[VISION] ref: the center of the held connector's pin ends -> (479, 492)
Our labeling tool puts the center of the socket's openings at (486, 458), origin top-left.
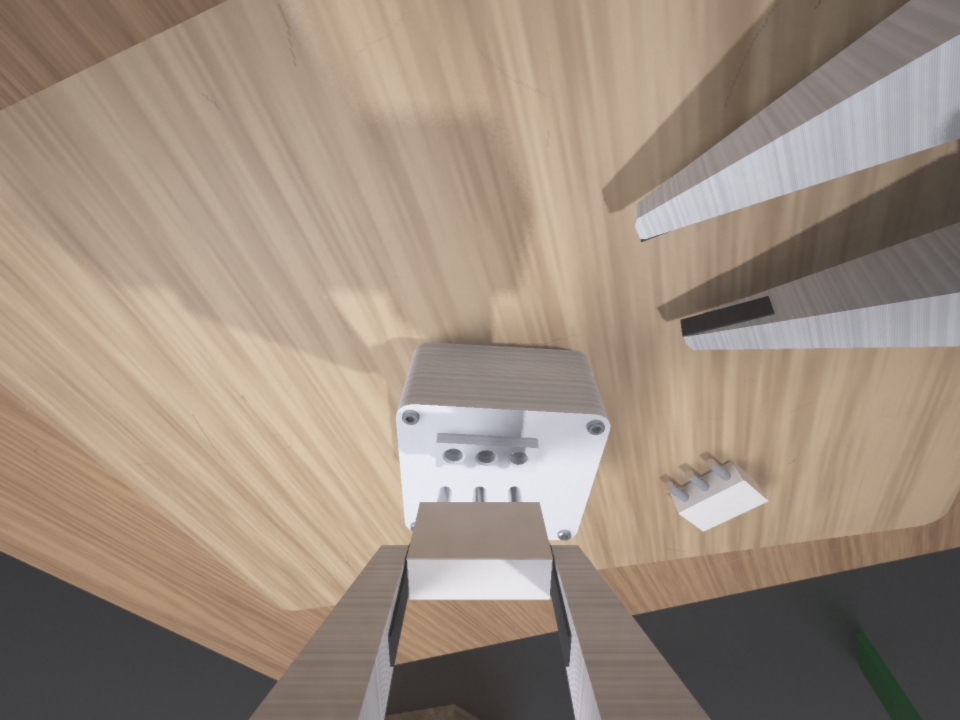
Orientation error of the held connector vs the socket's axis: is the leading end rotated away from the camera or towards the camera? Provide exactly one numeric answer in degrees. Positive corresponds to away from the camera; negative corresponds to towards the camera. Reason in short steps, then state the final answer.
If it were straight, the held connector would be seen about 53° from end-on
It's seen about 34° from end-on
Its rear end leans 53 - 34 = 19° towards the camera, so its leading end points away from the camera
=> 19

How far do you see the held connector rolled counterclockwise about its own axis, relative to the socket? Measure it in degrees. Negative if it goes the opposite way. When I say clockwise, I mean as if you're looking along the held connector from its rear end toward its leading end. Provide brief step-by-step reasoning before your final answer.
Across its leading end, its midline runs from (439, 492) to (520, 492)
Matched to the socket, that would run from (439, 490) to (520, 494)
So it's rolled about 3° counterclockwise
=> 3

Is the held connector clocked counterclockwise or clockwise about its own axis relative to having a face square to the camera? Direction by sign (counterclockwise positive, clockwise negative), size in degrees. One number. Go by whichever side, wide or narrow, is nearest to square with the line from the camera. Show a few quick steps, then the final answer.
Across its leading end, its midline runs from (439, 492) to (520, 492)
Square to the camera, that would run from (439, 492) to (520, 492)
So it's rolled about 0°
=> 0

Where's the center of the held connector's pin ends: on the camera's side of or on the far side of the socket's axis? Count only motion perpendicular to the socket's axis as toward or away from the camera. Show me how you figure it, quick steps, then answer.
Leading end at (479, 492), socket at (486, 458)
Gap along the axis ≈ 12.1 mm
Pushed straight in, it lands at (480, 464)
Its miss has a component of 6.9 px away from the camera
Scale that way ≈ 1.84 px/mm
Offset = 6.9 / 1.84 = 3.8 mm
=> Far side

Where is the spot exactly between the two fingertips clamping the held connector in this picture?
(479, 555)

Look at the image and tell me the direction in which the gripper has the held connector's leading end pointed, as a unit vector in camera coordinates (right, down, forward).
[0.00, -0.27, 0.96]

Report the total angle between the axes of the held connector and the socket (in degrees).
19
